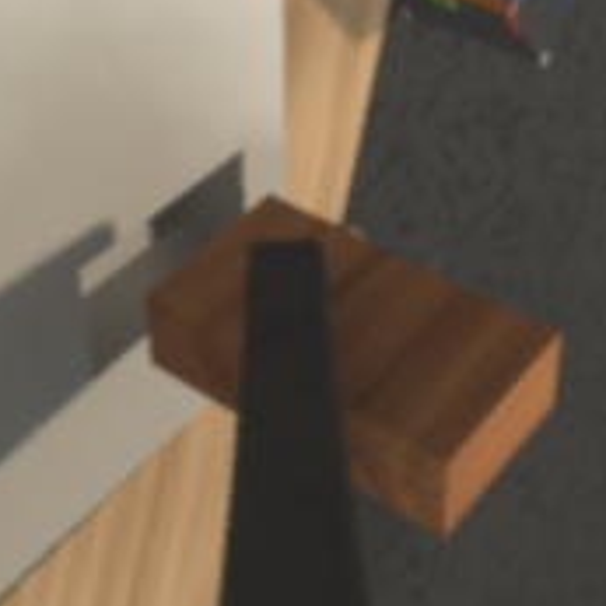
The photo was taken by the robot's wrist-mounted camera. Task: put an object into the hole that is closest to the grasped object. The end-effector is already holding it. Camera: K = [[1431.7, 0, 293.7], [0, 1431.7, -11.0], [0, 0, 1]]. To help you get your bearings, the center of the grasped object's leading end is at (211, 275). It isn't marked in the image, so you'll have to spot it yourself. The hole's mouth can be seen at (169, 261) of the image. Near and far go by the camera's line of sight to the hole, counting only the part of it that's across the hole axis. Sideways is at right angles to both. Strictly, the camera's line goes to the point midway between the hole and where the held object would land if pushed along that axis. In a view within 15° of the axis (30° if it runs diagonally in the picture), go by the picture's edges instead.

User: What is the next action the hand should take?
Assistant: It's lined up and straight, so guide it straight in.
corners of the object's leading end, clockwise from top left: (144, 293), (269, 192), (271, 260), (150, 363)
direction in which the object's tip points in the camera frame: [-0.79, -0.30, 0.53]
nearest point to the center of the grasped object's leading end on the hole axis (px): (212, 284)
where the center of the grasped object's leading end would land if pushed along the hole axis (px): (168, 252)
